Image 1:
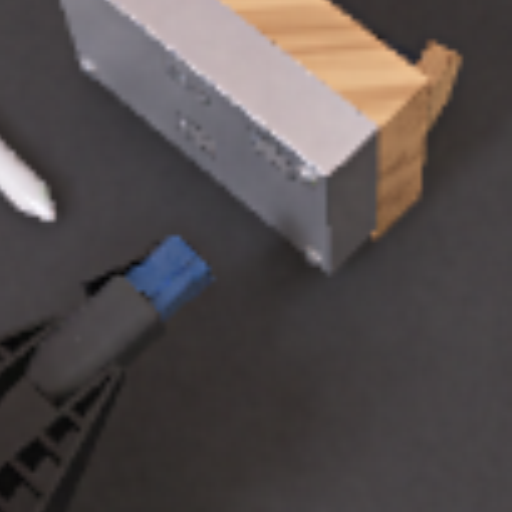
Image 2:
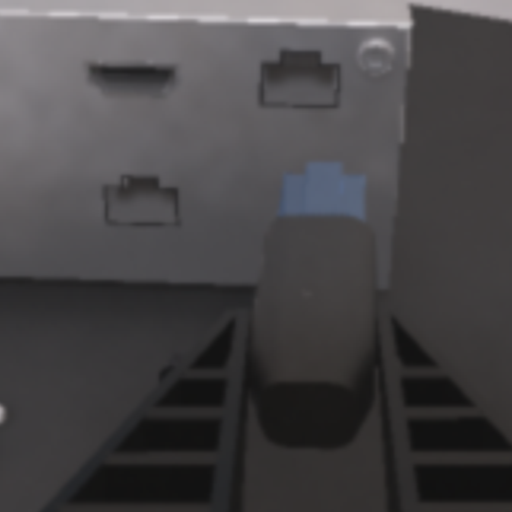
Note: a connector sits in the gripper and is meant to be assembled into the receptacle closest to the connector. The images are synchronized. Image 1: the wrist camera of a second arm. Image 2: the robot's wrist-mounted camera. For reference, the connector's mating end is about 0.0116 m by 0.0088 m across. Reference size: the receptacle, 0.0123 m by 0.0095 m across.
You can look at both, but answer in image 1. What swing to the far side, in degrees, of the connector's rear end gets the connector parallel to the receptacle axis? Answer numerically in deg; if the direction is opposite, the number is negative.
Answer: -3
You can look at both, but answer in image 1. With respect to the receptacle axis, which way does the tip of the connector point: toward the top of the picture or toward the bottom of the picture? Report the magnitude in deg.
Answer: Down, 1°
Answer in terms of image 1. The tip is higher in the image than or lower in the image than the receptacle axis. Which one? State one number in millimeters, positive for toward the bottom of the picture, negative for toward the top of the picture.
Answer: 5.0
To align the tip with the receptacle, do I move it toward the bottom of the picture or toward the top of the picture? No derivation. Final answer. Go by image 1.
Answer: Up
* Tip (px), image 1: (193, 256)
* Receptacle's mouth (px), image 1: (271, 154)
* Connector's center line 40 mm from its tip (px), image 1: (56, 379)
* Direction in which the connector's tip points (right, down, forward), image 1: [0.69, -0.64, 0.34]
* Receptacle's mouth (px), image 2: (299, 85)
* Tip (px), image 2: (324, 192)
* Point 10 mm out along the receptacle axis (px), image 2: (298, 113)
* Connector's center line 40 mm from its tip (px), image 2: (310, 390)
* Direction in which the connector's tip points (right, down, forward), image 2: [0.06, -0.56, 0.83]
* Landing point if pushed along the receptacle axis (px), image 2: (325, 98)
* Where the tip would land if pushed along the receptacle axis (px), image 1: (285, 170)
